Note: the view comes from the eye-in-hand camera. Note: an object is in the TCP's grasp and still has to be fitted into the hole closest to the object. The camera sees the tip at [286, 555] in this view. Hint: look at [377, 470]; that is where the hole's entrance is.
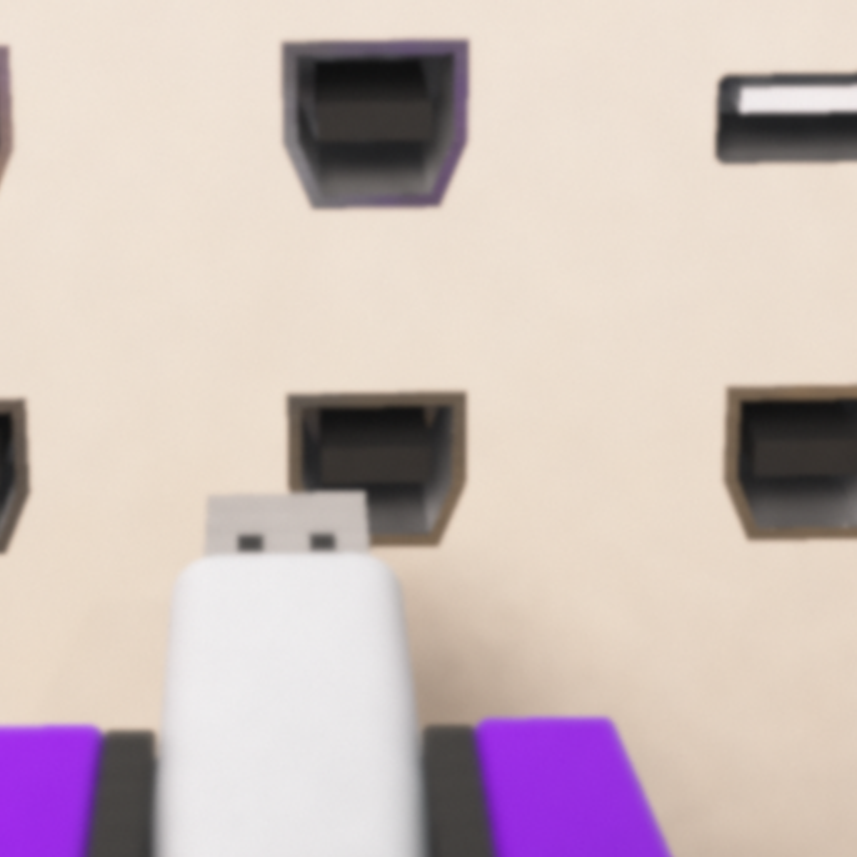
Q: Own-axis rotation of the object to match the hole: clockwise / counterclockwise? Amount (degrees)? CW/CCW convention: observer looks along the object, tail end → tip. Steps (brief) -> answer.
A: Across its tip, its midline runs from [208, 556] to [364, 554]
Matched to the hole, that would run from [208, 556] to [364, 554]
So it's rolled about 0°
=> 0 degrees
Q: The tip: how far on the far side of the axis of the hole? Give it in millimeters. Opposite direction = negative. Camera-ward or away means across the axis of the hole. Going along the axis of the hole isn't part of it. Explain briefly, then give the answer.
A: Tip at [286, 555], hole at [377, 470]
Gap along the axis ≈ 15.3 mm
Pushed straight in, it lands at [285, 443]
Its miss has a component of 33.0 px closer to the camera
Scale that way ≈ 16.04 px/mm
Offset = 33.0 / 16.04 = 2.1 mm
=> -2.1
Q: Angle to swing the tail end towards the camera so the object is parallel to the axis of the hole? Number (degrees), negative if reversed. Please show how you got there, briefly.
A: Tip at [286, 555]
20 mm back along its center line: [289, 771]
If it were straight, that would be at [288, 752]
The difference has a component of 18.9 px farther from the camera
At about 20.74 px/mm, that's 18.9 / 20.74 = 0.9 mm
Its tail end leans asin(0.9 / 20) = 3° that way, so its tip points closer to the camera
=> 3
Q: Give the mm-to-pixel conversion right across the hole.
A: 17.2
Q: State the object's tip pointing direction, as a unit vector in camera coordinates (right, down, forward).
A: [-0.02, -0.31, 0.95]
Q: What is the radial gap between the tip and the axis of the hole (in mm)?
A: 5.6 mm
